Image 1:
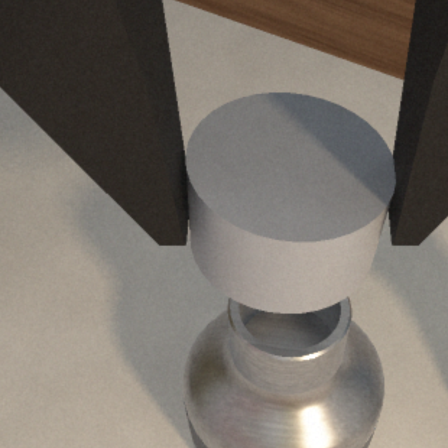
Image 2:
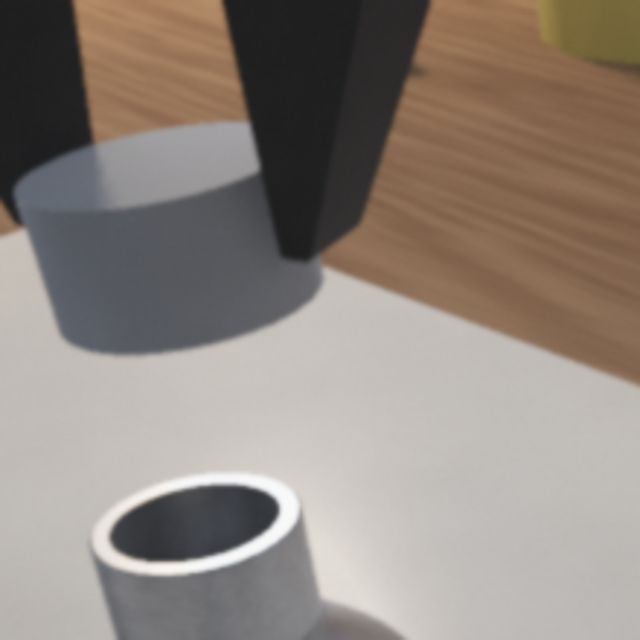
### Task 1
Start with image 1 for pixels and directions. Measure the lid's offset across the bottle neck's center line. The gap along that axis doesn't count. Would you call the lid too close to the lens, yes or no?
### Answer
Yes
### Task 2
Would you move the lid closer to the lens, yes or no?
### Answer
No
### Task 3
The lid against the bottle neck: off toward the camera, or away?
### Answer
toward the camera
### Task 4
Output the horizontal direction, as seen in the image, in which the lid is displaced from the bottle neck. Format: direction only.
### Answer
left
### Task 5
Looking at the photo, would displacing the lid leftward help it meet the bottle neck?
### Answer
No
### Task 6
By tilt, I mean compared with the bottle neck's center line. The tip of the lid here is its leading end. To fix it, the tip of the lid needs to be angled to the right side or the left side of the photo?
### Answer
It needs to be angled to the right side.
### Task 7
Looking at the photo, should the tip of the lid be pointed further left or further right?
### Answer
It should be pointed further right.
